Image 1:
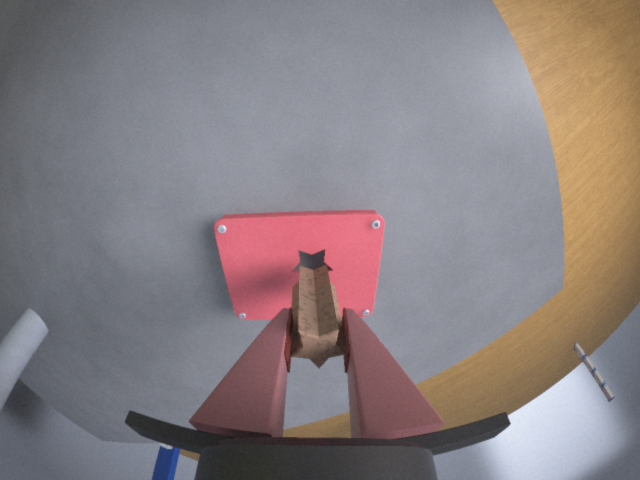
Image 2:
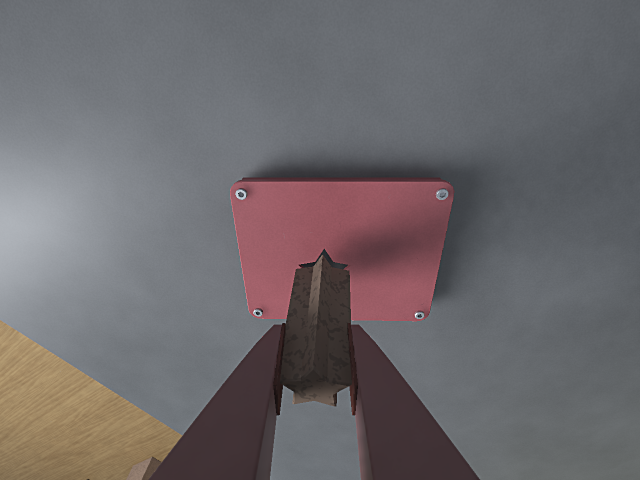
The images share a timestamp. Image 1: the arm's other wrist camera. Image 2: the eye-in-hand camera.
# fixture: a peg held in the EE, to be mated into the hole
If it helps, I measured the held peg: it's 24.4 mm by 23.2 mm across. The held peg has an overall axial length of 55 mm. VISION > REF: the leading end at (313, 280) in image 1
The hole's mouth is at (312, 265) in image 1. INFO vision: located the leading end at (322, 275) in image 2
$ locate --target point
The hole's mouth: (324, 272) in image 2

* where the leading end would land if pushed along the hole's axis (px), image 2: (323, 264)
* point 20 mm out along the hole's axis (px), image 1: (312, 286)
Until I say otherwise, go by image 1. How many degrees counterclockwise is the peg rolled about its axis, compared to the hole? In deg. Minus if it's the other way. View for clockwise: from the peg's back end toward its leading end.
-1
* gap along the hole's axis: 9.0 mm
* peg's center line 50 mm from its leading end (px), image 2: (314, 376)
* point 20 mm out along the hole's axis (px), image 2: (323, 298)
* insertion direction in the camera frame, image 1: [-0.04, -0.48, 0.88]
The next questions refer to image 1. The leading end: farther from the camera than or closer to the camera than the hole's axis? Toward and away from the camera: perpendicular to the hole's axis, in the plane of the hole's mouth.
farther
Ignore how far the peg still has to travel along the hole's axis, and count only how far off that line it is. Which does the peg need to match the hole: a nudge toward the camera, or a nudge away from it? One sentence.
It needs a nudge toward the camera.
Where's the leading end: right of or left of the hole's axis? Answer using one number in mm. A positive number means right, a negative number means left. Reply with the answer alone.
0.6
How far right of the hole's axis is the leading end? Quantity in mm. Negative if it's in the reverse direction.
0.6
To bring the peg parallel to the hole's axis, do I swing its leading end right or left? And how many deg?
right, 1 degree
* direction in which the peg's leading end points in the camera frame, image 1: [-0.06, -0.37, 0.93]
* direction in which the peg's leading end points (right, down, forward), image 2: [0.06, -0.58, 0.81]
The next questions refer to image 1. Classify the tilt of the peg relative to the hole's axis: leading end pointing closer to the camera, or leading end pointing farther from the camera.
farther
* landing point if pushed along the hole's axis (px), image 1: (313, 271)
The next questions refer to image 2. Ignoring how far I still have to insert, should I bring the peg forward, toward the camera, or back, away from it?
I should bring it back.
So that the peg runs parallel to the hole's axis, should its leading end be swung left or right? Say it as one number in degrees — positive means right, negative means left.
-1
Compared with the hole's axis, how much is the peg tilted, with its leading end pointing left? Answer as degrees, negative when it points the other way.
-1
